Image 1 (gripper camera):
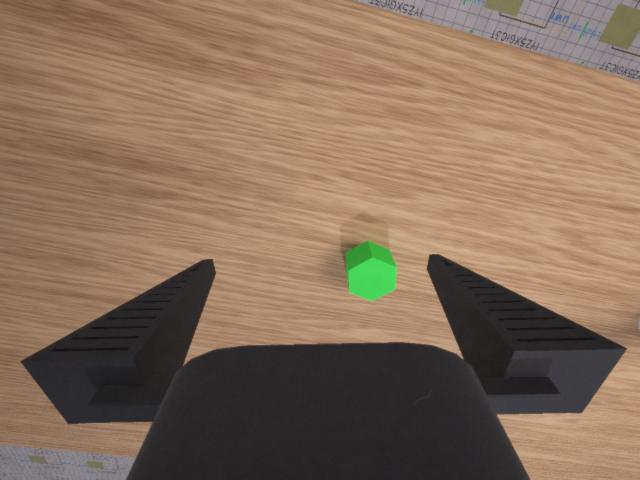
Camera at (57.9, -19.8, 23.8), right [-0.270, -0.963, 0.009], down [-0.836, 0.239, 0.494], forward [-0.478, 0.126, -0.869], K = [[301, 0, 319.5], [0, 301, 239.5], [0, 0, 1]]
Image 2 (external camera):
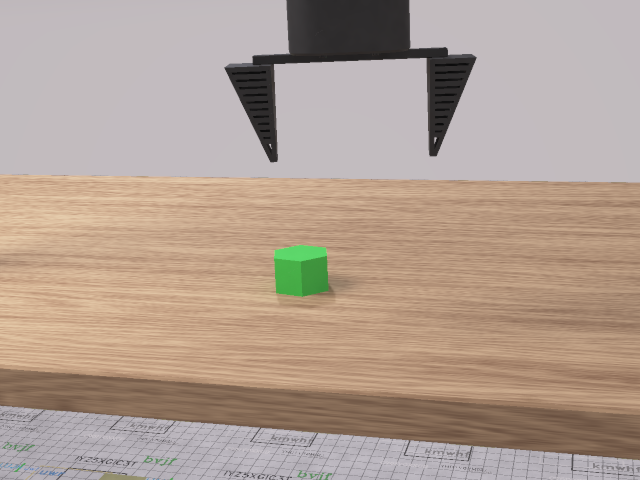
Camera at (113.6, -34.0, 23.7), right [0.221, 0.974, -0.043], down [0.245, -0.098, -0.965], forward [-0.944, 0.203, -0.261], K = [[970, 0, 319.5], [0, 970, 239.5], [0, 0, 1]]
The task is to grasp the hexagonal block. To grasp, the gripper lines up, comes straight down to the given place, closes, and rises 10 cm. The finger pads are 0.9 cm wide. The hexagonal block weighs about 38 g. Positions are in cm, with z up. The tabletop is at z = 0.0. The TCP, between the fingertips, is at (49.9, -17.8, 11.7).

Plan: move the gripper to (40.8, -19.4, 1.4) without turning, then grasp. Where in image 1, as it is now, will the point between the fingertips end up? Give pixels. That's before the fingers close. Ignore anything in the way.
(362, 276)

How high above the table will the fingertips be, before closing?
1.4 cm

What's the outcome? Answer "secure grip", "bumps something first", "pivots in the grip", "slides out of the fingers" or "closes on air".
secure grip

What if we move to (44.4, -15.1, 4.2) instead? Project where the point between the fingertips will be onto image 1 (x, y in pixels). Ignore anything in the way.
(306, 273)

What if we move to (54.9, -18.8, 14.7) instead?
(310, 184)

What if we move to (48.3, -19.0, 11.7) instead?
(352, 283)

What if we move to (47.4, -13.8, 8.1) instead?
(272, 277)
